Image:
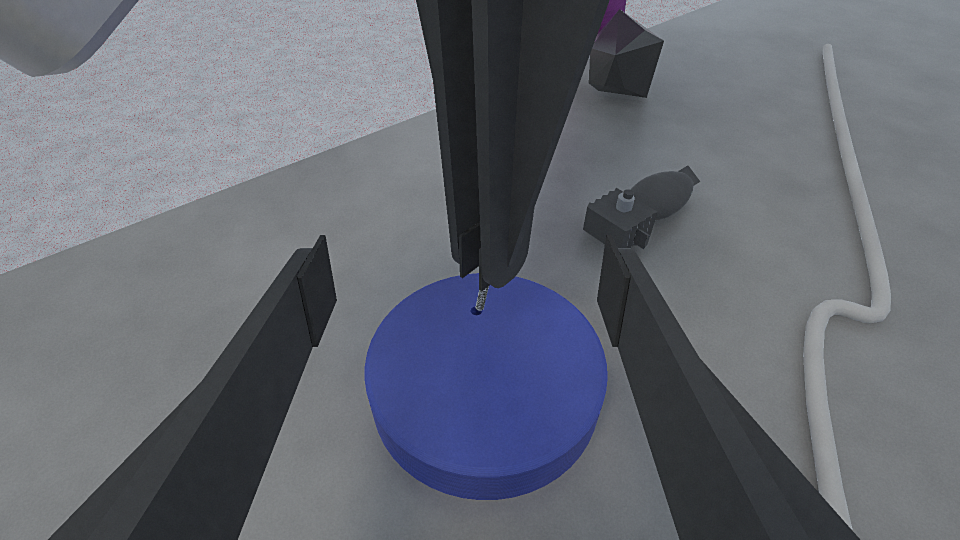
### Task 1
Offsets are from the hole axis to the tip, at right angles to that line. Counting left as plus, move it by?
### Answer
1.1 mm

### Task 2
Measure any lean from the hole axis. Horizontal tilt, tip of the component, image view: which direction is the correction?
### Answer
Right

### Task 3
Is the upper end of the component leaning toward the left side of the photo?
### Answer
No

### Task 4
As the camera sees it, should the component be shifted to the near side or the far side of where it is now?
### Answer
the far side

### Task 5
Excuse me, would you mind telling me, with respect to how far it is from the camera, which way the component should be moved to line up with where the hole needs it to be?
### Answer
Farther from the camera

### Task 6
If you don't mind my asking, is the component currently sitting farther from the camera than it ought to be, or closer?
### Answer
closer
